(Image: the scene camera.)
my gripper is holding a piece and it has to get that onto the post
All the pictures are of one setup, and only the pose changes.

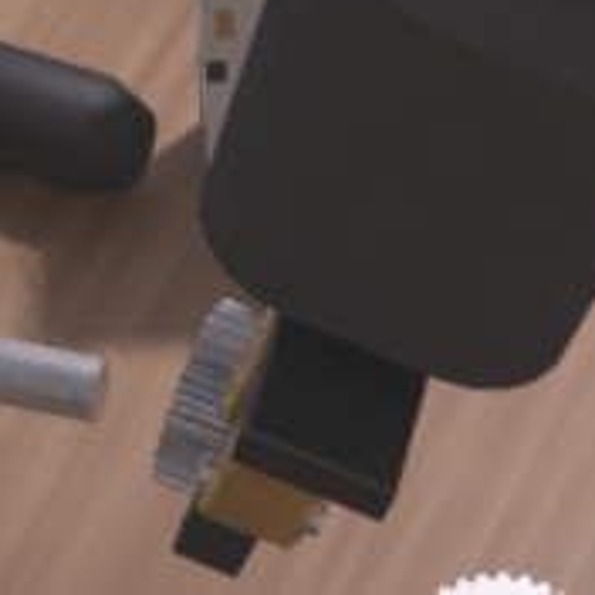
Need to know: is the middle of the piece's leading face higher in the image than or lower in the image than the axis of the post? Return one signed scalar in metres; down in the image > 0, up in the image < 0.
-0.0025
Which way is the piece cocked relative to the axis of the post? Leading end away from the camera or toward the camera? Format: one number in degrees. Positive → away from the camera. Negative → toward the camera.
-3
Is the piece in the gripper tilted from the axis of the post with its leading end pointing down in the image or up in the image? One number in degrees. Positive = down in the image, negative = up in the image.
-9
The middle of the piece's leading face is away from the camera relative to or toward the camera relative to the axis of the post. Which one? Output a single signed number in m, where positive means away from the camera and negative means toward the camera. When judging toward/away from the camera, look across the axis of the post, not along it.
-0.0031
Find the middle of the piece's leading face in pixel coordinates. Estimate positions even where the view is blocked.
[189, 390]
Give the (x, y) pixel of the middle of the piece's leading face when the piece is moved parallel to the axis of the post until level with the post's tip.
[98, 371]
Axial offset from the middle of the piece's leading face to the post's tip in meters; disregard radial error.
0.0124 m

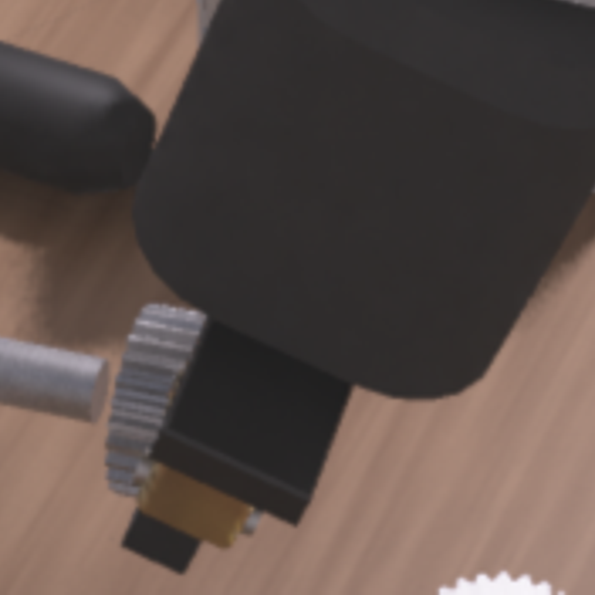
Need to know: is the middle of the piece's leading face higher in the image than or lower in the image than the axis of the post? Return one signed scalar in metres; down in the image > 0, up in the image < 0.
0.0000
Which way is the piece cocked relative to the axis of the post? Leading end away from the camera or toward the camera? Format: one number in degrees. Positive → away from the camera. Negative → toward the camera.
0
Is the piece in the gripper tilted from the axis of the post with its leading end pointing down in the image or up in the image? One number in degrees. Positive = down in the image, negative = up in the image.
0
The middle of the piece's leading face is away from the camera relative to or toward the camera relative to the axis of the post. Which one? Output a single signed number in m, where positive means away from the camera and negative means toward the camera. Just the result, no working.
0.0000
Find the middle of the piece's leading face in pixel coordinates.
[133, 398]
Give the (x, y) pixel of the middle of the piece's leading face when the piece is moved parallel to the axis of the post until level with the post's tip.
[100, 391]
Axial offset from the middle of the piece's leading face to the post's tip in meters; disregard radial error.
0.0045 m

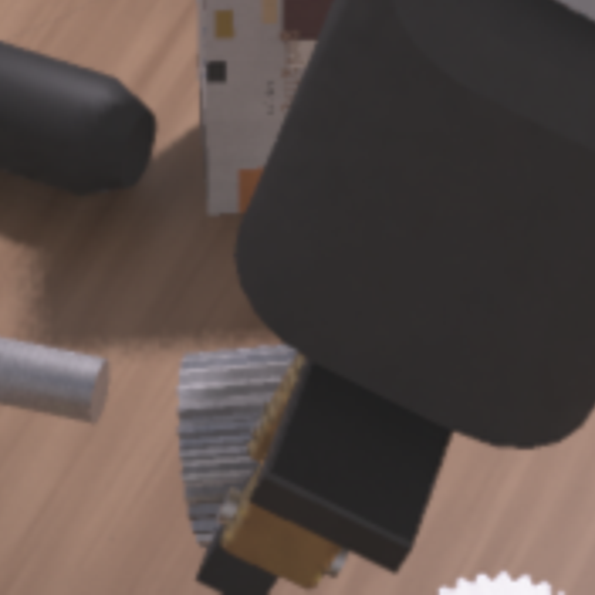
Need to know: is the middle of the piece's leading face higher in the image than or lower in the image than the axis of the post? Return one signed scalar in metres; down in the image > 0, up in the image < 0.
+0.0049
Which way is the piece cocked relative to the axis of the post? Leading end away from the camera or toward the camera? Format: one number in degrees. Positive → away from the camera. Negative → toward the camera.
-3
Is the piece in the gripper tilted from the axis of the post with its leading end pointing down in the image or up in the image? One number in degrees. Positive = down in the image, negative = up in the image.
+16
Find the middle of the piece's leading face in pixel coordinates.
[193, 450]
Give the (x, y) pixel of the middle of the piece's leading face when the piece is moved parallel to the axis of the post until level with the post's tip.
[94, 429]
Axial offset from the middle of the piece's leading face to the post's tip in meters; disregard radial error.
0.0136 m

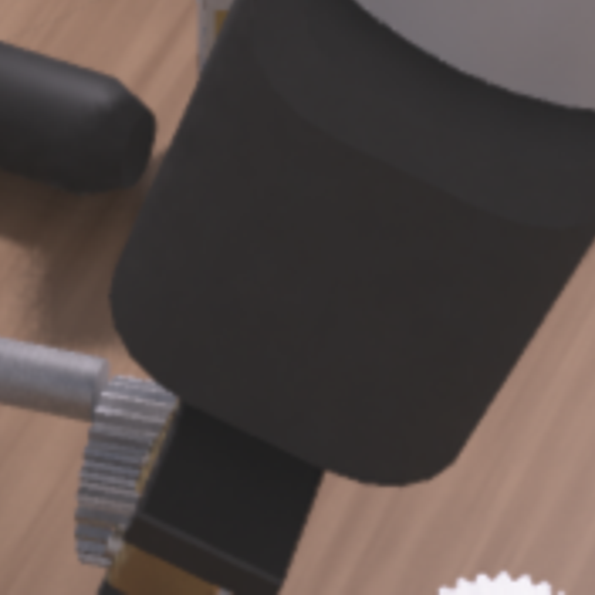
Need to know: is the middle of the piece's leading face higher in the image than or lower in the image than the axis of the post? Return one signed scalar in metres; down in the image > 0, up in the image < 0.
+0.0099
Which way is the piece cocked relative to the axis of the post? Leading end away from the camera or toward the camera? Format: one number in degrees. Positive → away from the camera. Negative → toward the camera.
-1
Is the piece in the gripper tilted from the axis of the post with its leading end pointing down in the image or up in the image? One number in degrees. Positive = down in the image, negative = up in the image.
+1
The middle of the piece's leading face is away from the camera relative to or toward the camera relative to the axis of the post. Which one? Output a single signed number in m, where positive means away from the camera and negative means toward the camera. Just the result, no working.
+0.0071
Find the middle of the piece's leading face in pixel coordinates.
[100, 469]
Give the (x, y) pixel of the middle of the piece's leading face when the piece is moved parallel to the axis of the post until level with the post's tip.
[97, 468]
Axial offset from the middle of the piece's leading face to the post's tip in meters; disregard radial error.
0.0005 m

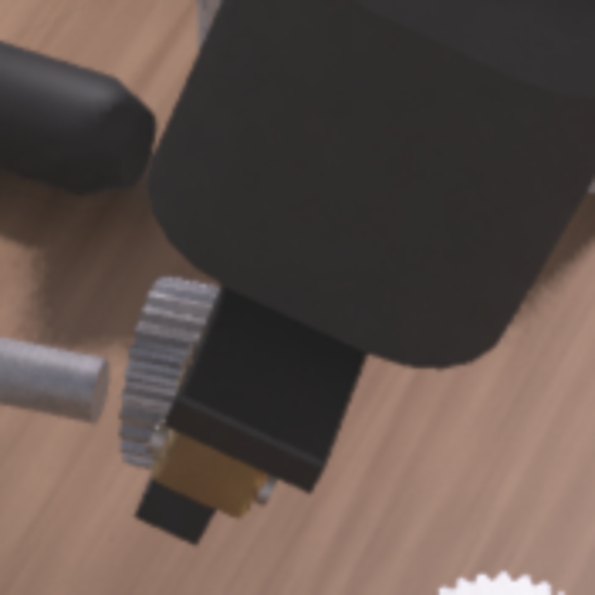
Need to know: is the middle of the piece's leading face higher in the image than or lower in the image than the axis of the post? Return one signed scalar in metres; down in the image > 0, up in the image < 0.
-0.0039
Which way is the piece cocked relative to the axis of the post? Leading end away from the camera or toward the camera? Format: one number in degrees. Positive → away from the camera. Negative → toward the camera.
0
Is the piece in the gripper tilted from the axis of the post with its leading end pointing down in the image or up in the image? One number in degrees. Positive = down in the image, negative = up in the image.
0
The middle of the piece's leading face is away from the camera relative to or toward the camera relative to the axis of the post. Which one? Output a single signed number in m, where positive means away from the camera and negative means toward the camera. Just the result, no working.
+0.0036
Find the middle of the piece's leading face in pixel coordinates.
[146, 370]
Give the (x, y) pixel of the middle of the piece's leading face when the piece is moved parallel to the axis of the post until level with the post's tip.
[112, 363]
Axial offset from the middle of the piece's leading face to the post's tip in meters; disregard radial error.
0.0047 m
